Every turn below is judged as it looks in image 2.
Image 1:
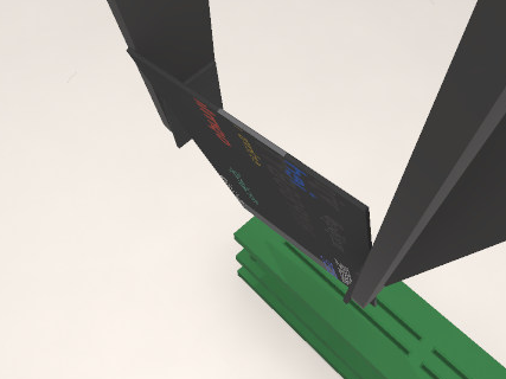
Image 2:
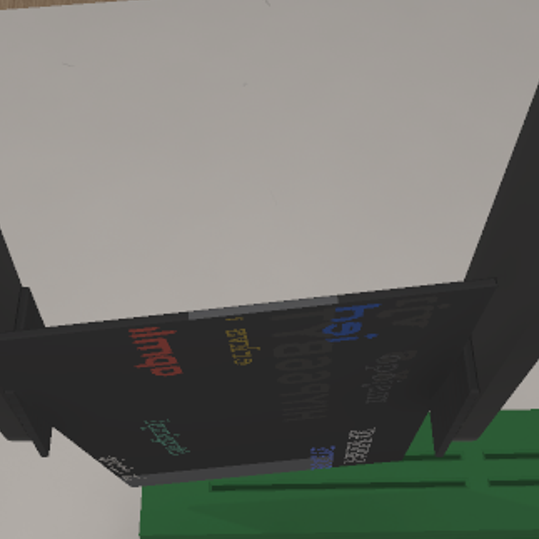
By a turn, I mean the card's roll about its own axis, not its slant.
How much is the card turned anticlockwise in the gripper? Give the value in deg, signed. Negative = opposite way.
5
